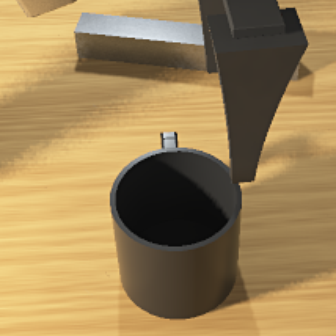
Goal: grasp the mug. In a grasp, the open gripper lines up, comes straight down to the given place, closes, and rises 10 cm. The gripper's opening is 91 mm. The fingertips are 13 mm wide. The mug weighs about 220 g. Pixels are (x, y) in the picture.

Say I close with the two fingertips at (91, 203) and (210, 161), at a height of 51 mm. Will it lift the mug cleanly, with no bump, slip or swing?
Yes.
